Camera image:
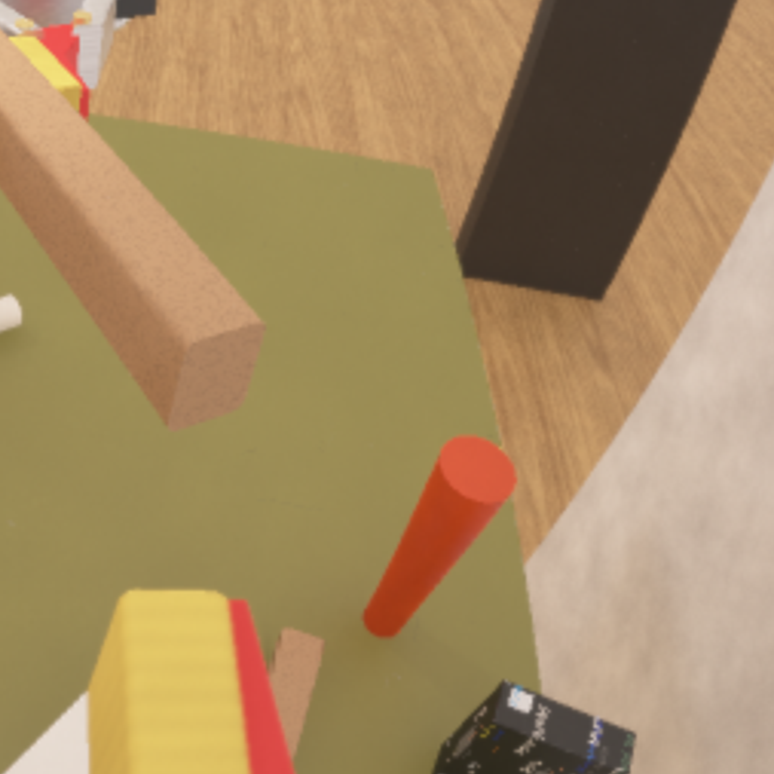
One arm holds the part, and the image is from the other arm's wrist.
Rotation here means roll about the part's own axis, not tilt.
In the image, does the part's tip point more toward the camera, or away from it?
Toward
